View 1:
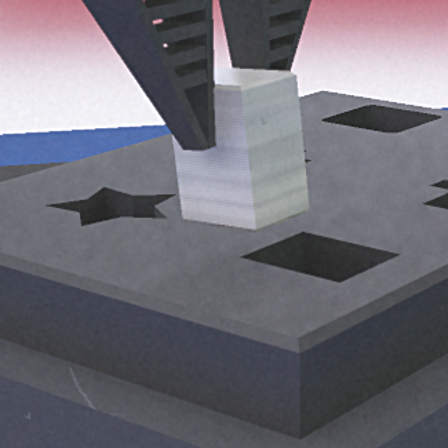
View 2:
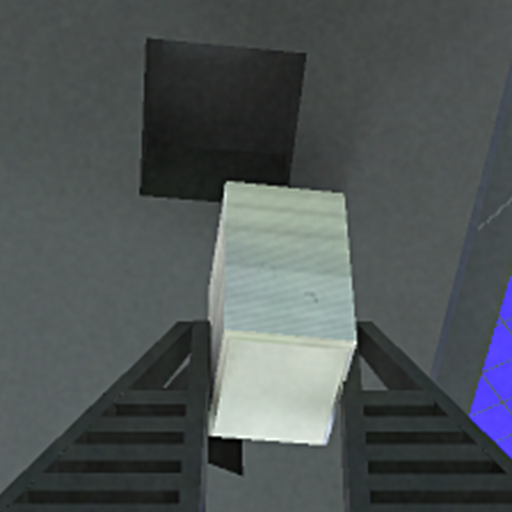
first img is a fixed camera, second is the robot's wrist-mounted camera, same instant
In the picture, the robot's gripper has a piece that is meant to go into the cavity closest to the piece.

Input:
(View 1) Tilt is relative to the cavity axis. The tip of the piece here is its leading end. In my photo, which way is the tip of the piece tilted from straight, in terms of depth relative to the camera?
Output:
Toward the camera
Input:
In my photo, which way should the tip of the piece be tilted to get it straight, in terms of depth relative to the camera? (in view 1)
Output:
Away from the camera
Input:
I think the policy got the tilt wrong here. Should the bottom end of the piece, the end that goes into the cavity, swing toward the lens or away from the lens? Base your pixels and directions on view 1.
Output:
away
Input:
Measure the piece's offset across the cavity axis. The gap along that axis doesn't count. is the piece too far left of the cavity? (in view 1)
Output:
yes
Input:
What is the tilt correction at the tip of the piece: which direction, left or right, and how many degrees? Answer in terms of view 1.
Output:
Left, 5°
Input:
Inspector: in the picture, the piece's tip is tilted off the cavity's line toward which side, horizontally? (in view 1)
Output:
Right
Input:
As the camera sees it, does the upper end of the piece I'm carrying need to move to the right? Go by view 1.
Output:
Yes
